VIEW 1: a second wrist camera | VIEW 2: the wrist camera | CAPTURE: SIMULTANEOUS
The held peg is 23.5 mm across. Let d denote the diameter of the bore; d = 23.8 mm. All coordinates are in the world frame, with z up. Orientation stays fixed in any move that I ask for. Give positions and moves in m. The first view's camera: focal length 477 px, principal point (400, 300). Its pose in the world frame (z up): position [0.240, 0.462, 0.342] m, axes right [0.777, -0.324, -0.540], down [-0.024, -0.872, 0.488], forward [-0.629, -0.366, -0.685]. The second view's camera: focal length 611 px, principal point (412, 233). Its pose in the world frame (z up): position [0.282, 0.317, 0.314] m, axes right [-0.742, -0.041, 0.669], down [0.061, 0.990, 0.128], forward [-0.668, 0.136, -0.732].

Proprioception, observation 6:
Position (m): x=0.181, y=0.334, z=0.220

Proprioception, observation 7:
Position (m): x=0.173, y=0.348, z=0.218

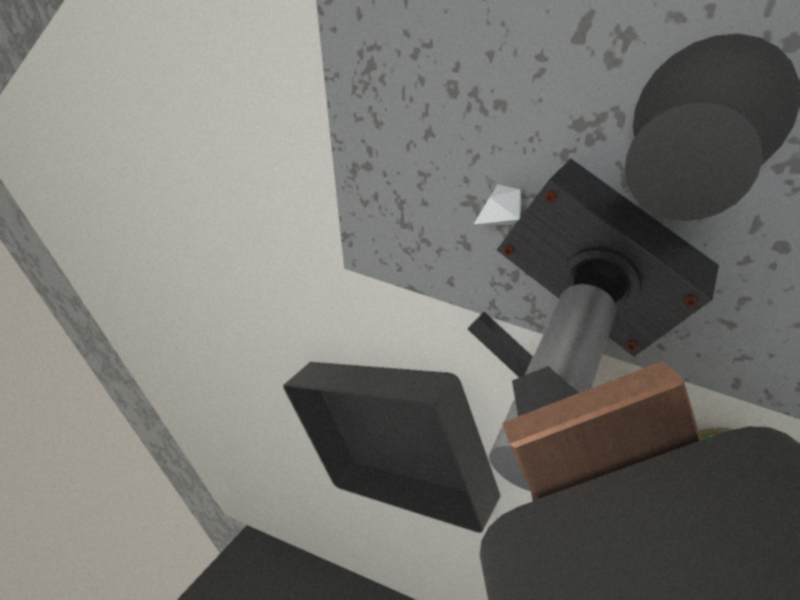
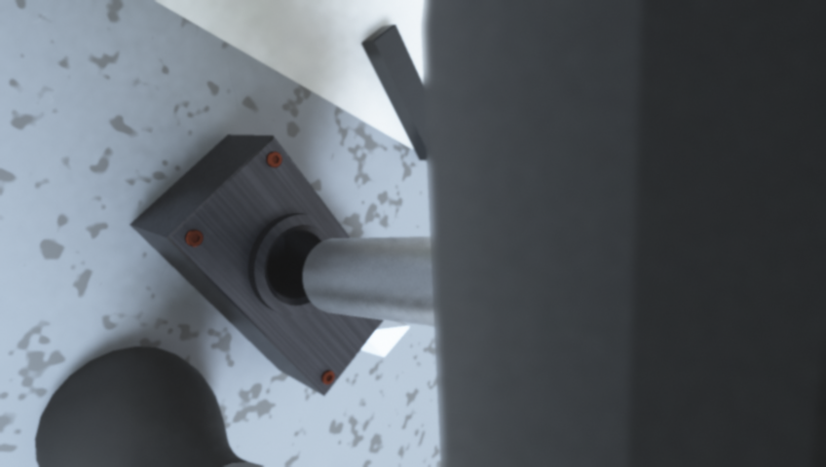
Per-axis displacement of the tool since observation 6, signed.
x=-0.008, y=0.014, z=-0.002

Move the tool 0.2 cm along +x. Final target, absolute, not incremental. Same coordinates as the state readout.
x=0.175, y=0.348, z=0.218
